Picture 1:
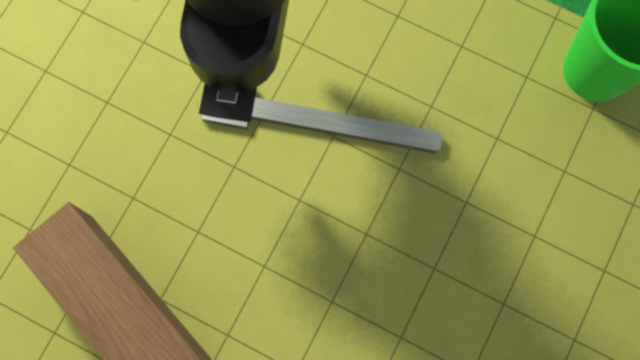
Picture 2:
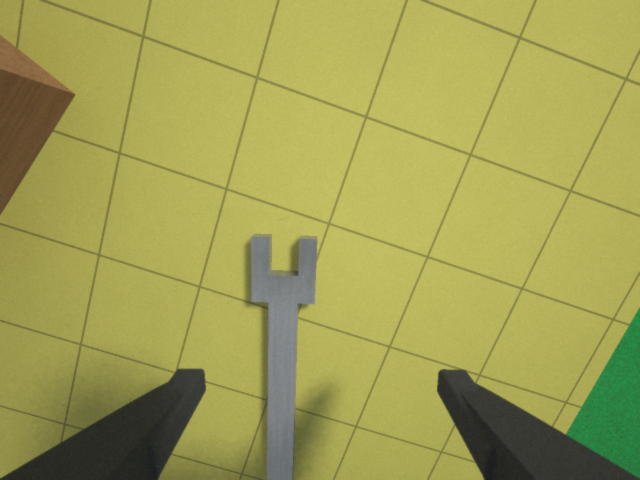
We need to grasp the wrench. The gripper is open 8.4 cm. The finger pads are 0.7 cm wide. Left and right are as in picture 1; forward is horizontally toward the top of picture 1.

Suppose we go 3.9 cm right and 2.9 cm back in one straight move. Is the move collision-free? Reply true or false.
true
